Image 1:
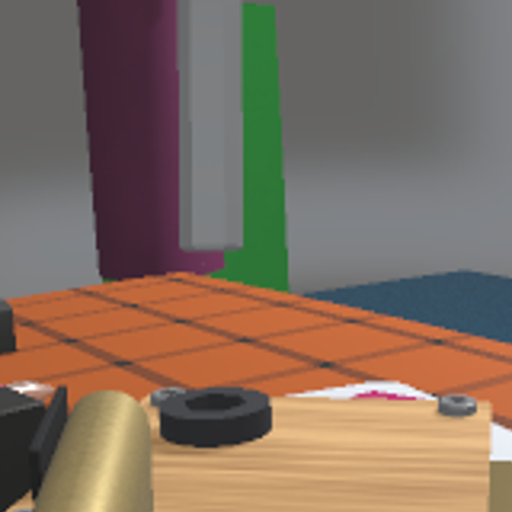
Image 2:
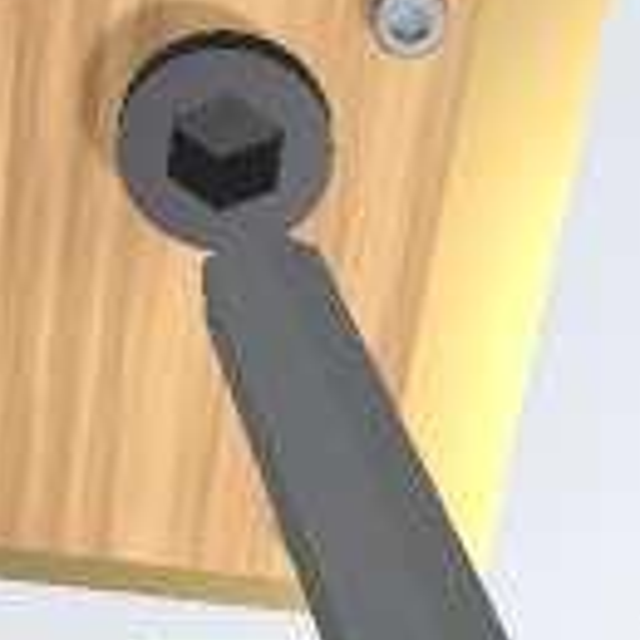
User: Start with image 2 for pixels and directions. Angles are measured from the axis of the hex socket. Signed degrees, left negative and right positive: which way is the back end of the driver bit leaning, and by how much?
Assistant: +10.7°

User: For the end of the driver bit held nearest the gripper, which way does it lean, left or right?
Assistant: right

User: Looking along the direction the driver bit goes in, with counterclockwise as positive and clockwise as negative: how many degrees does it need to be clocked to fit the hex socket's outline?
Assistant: -11.1°

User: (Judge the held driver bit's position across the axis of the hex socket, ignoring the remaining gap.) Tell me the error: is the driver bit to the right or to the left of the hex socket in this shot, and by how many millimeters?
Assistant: To the right, 2.8 millimeters
